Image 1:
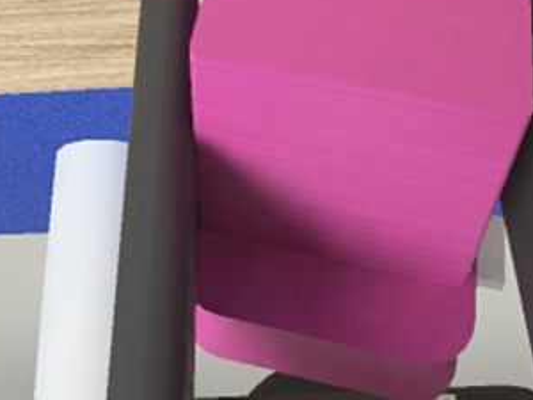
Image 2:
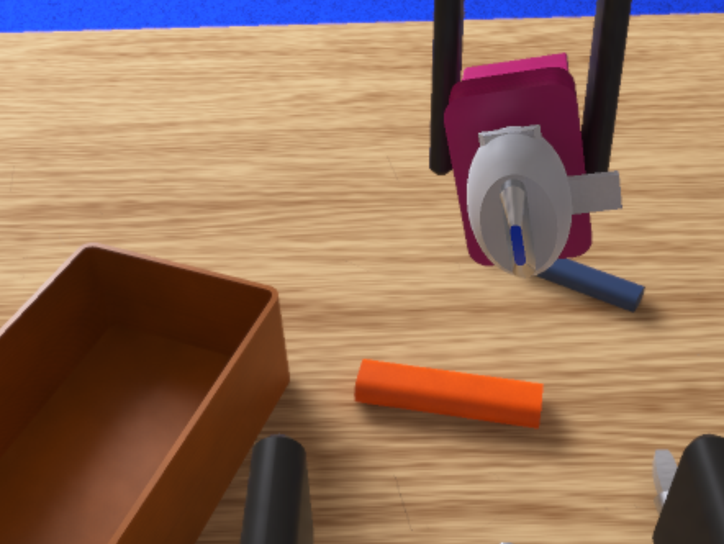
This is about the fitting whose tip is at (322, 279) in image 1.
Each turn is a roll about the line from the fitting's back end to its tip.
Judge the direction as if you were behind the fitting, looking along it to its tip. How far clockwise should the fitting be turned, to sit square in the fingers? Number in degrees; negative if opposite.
-12

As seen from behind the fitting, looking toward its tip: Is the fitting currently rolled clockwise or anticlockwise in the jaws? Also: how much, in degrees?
clockwise, 12°

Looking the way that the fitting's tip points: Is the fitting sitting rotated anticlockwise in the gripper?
no
